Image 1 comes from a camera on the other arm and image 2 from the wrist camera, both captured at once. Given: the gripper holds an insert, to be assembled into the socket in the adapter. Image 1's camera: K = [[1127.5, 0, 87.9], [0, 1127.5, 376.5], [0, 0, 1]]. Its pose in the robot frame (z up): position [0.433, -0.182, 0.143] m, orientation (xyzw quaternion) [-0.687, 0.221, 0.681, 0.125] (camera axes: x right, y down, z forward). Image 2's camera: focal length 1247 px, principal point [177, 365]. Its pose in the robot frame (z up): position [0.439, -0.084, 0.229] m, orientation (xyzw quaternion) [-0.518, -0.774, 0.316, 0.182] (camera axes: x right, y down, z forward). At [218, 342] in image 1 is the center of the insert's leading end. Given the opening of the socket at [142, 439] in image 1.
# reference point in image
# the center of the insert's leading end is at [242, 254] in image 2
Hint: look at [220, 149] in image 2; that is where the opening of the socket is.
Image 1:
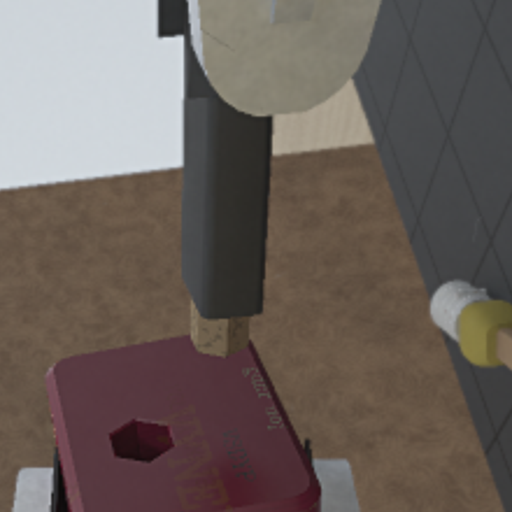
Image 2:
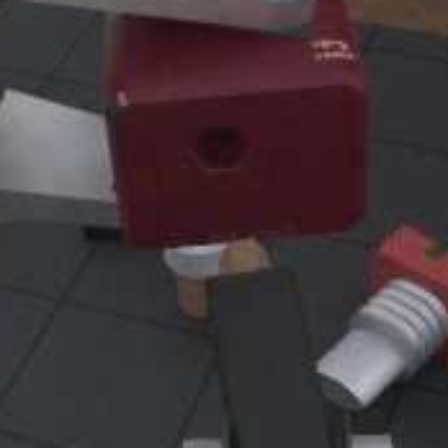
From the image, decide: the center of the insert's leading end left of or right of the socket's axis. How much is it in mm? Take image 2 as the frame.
1.4 mm right
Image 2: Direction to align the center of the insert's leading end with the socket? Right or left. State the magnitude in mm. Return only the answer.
1.4 mm left
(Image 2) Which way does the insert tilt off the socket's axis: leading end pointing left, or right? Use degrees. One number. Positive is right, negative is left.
-4.3
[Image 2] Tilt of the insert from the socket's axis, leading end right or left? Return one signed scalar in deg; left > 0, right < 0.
4.3
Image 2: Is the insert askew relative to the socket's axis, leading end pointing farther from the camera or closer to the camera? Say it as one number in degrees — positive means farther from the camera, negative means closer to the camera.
-5.7
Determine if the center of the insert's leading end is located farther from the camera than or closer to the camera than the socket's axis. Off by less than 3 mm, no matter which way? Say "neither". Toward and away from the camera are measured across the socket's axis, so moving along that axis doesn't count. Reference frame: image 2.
farther
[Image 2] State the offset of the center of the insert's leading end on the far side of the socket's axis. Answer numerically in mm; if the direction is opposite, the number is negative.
9.2
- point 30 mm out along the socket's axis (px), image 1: [112, 185]
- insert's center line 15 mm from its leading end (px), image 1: [223, 206]
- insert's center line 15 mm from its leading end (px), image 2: [261, 346]
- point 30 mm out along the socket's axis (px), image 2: [235, 314]
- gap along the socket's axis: 9.5 mm
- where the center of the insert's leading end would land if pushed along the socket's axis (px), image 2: [237, 207]
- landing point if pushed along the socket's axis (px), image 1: [223, 414]
